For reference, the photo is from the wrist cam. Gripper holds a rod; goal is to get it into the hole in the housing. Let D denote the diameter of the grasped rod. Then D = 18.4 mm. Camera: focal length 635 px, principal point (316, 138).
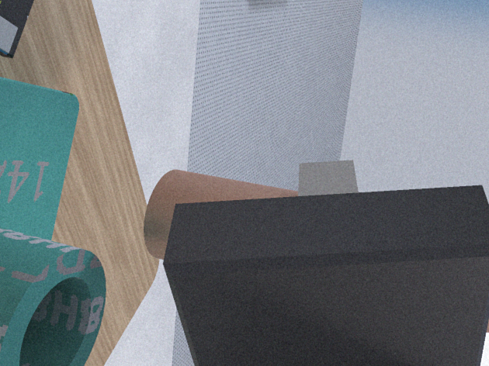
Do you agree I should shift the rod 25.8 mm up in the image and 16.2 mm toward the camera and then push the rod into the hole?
Not yet. That move goes the wrong way. Tilt the rod's rear end 4 deg away from the camera, pivoting on its tip. Shift the rod 25.8 mm down in the image and 16.2 mm toward the camera. Then push it straight in.
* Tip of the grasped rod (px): (168, 213)
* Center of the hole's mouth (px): (58, 331)
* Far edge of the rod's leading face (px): (186, 222)
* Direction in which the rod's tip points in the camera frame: [-0.95, -0.15, 0.28]
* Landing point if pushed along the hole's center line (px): (144, 207)
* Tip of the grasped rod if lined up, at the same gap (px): (86, 340)
